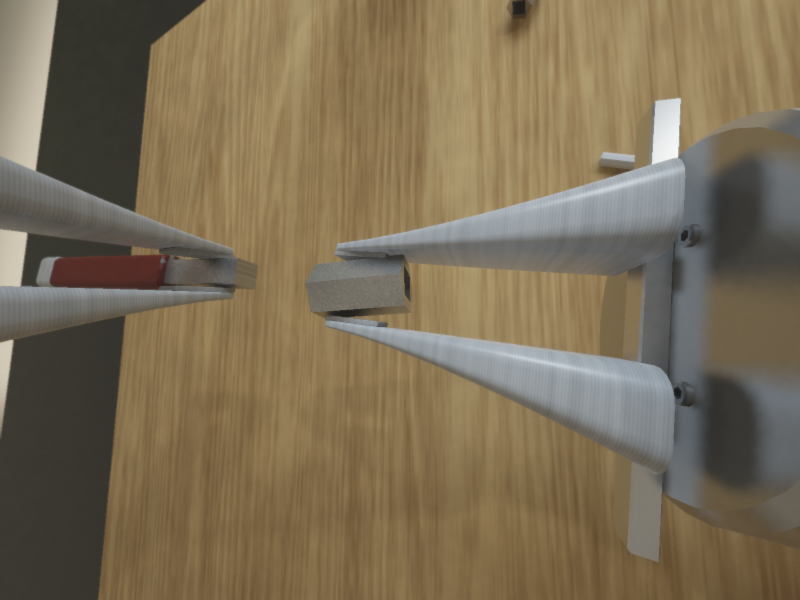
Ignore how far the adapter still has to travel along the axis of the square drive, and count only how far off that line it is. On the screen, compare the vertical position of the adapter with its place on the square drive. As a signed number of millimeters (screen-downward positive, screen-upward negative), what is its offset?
+6 mm
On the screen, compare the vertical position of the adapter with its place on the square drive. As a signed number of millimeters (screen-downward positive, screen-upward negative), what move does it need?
-6 mm
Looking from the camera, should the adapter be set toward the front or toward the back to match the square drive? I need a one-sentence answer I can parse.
It should be set toward the front.
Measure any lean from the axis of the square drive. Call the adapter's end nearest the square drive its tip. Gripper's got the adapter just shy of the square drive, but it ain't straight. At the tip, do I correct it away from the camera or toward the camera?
Away
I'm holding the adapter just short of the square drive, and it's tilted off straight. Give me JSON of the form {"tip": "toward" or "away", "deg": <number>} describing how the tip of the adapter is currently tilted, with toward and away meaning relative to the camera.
{"tip": "toward", "deg": 4.2}
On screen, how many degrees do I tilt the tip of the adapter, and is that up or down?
5.5°, up
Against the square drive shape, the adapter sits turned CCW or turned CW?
CW
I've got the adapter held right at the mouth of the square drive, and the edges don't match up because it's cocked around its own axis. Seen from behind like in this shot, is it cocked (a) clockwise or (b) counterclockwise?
a
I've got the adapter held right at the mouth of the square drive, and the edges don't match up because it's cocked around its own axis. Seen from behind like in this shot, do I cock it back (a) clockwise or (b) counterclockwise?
b
